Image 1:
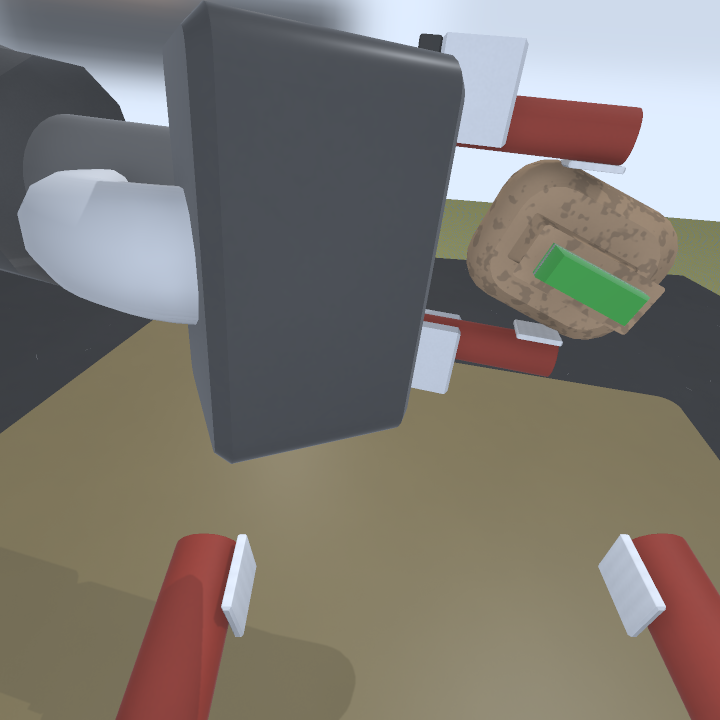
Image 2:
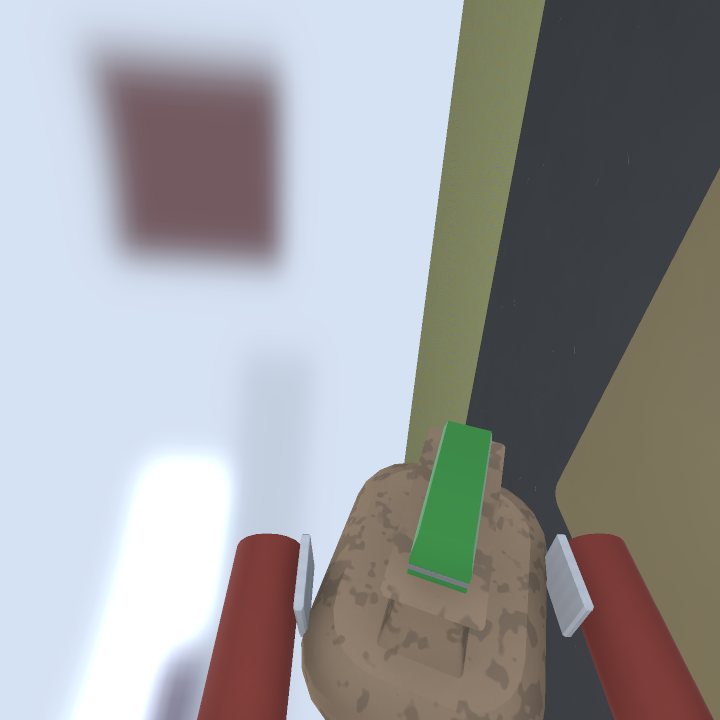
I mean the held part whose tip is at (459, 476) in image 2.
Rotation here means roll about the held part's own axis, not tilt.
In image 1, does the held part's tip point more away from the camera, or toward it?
toward
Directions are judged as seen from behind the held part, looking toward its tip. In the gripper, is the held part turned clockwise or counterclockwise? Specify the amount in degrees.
19° counterclockwise
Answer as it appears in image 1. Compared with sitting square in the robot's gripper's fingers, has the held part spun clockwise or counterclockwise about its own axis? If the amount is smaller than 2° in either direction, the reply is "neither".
clockwise
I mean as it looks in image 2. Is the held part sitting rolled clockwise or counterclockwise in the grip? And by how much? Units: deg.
19° clockwise
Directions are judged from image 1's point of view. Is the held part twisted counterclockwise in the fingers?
no
